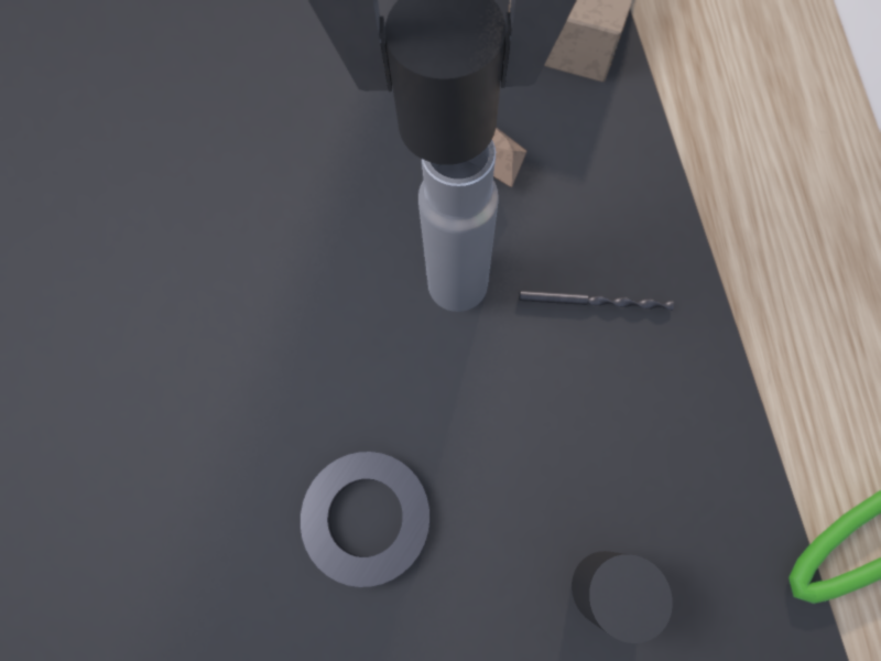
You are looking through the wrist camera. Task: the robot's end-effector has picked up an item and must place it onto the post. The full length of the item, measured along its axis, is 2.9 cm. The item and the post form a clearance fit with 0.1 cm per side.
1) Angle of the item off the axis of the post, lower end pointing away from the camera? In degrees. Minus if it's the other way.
0
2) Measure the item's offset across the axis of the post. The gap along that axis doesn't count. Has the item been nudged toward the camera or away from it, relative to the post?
Away from it
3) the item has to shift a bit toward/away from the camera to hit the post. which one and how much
toward, 2.6 mm
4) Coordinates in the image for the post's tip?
(458, 152)
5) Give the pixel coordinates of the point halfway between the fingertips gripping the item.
(446, 82)
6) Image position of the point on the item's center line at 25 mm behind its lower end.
(445, 45)
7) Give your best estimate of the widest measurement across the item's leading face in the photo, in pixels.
98 px
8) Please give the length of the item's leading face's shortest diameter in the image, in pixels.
83 px
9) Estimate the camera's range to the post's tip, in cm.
16.2 cm
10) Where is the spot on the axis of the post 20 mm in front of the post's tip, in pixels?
(458, 99)
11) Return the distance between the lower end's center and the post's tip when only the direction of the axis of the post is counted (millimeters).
8.3 mm
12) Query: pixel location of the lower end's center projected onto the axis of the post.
(458, 131)
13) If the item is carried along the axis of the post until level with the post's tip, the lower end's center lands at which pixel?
(447, 143)
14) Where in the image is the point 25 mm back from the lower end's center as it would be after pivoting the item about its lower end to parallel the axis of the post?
(445, 45)
